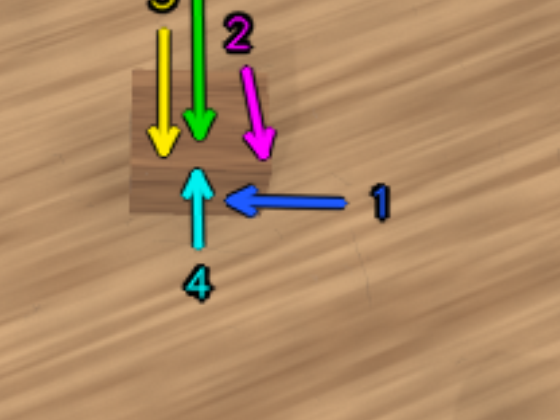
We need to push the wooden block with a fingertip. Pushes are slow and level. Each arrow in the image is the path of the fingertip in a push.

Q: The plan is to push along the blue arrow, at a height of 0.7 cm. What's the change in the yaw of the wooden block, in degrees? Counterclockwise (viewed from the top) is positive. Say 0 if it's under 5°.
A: -27
